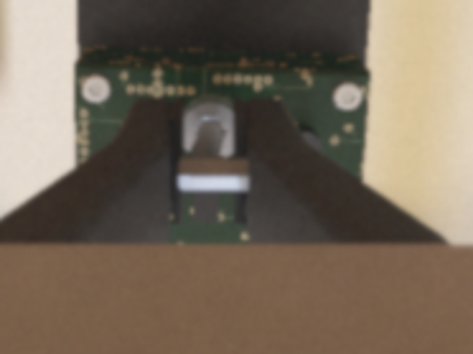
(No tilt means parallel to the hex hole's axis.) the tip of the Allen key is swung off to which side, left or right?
right

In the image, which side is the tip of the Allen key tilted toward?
Right

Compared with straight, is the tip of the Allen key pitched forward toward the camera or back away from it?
The tip is pitched back away from the camera.

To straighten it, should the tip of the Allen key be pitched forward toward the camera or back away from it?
The tip should be pitched forward toward the camera.

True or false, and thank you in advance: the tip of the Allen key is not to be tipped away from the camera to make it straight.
True
